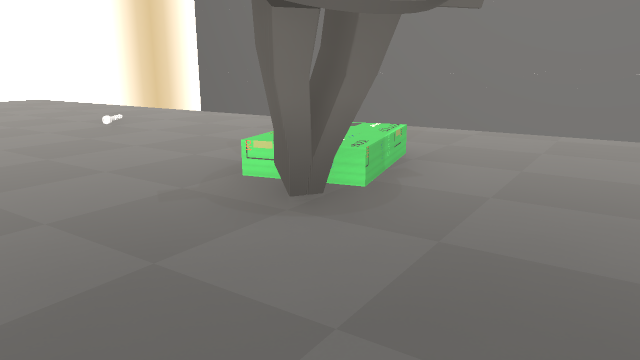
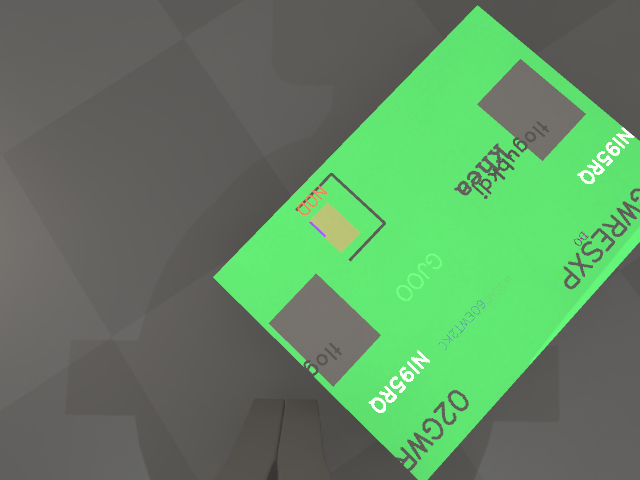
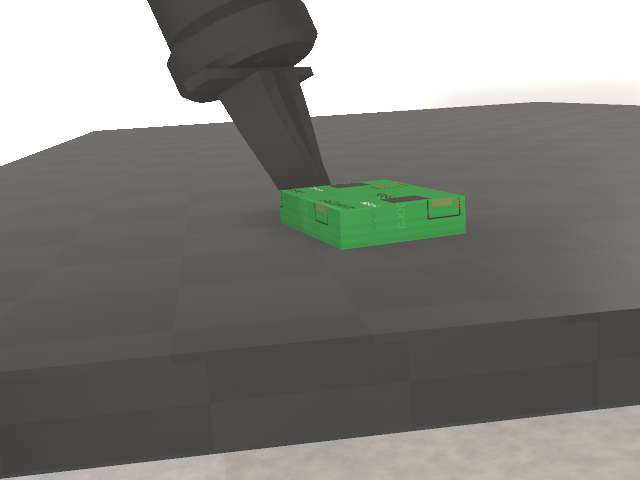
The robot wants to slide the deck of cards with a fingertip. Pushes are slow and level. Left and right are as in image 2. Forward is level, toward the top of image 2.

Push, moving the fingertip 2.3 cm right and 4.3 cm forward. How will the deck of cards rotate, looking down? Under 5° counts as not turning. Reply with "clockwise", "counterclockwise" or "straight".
clockwise
